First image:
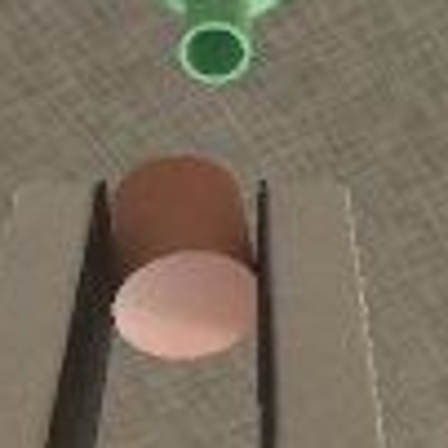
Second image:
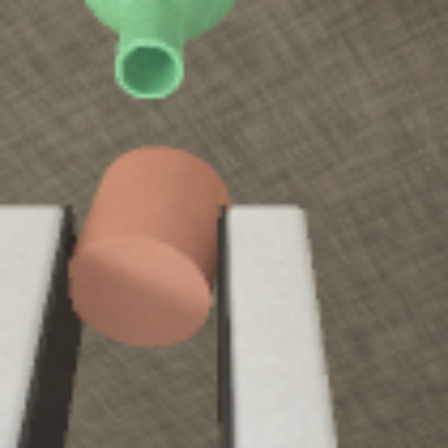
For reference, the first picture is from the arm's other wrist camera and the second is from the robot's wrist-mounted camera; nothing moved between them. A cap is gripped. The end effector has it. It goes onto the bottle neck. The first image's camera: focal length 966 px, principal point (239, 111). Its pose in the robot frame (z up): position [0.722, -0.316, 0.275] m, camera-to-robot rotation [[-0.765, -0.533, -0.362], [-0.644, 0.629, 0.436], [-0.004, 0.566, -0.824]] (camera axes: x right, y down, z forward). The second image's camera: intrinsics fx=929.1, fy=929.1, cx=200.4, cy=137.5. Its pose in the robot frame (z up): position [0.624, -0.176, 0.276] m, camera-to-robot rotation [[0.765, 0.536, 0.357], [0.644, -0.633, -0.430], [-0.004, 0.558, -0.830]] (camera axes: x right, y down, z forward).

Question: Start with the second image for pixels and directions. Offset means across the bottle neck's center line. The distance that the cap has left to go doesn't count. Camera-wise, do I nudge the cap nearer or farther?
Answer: farther
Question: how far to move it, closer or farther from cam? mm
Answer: farther, 2 mm
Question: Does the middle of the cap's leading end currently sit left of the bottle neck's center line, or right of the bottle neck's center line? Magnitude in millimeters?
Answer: right, 4 mm
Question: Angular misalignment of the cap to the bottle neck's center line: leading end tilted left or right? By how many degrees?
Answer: right, 8 deg
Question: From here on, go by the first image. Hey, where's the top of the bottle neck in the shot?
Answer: (214, 53)
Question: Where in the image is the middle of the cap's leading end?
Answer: (175, 206)
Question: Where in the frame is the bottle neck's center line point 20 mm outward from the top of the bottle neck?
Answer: (210, 118)
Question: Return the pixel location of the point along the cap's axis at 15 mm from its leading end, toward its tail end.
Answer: (185, 281)
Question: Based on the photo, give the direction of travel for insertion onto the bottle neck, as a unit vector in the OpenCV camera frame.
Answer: [0.00, -0.57, 0.82]
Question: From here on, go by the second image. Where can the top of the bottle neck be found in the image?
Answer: (148, 70)
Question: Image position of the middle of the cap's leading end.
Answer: (165, 199)
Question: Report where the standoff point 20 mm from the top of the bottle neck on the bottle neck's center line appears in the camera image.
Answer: (142, 132)
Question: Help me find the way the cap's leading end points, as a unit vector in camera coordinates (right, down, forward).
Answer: [0.15, -0.55, 0.82]
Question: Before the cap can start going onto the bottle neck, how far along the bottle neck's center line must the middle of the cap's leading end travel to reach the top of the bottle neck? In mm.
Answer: 40 mm
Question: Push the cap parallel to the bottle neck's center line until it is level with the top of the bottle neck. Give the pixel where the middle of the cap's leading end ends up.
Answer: (173, 63)
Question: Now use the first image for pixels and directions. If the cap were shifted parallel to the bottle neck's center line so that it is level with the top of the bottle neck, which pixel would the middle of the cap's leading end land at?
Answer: (189, 60)
